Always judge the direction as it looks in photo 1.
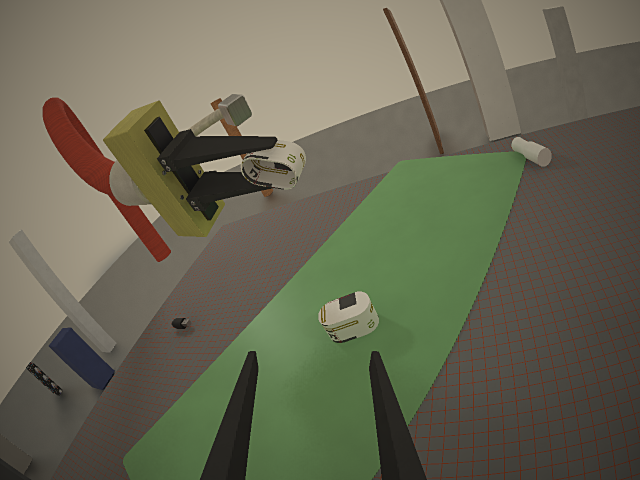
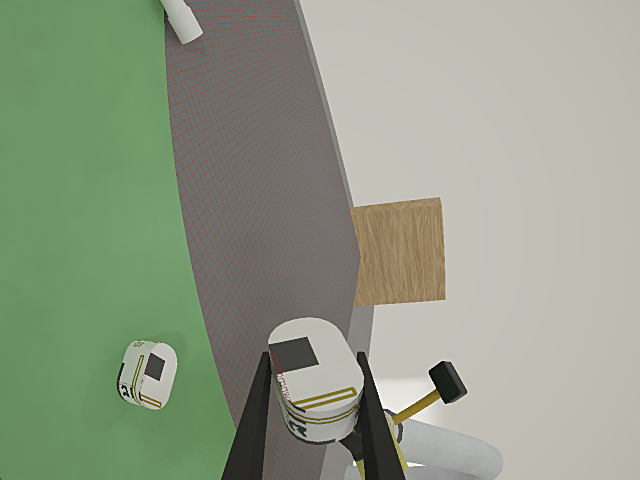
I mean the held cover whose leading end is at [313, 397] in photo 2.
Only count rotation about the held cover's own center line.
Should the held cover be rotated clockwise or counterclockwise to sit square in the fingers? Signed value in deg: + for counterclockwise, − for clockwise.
18
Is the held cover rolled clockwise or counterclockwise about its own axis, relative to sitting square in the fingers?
Clockwise
